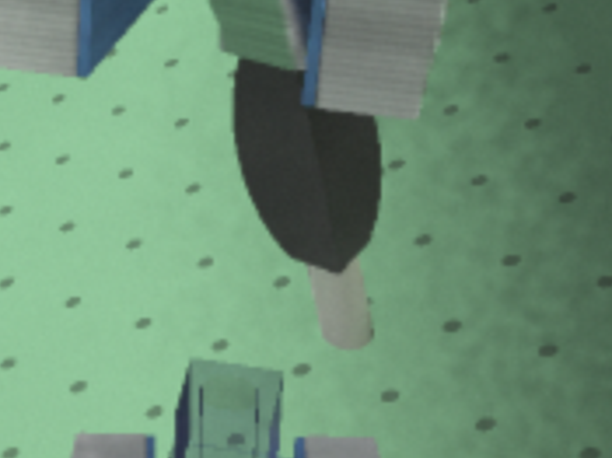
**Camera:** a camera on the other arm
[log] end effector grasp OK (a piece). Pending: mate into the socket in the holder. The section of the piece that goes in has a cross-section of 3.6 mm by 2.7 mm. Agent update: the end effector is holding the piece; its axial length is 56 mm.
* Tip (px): (348, 335)
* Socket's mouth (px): (229, 392)
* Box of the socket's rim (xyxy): [199, 375, 259, 410]
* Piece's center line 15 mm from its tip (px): (310, 157)
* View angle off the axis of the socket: 44.0°
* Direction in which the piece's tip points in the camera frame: [0.24, 0.74, 0.63]
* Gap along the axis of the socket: 5.6 mm
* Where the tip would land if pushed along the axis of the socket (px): (342, 393)
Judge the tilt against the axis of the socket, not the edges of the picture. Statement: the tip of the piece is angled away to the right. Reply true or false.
true
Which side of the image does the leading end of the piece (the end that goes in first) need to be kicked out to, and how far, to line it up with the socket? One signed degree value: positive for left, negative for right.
12.4°
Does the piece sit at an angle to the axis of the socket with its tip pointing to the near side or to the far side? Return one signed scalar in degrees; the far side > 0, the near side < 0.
-1.0
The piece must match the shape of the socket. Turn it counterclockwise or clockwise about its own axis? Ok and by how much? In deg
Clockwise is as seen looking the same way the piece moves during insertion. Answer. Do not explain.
26.0° counterclockwise
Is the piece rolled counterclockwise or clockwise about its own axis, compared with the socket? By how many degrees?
26.0° clockwise
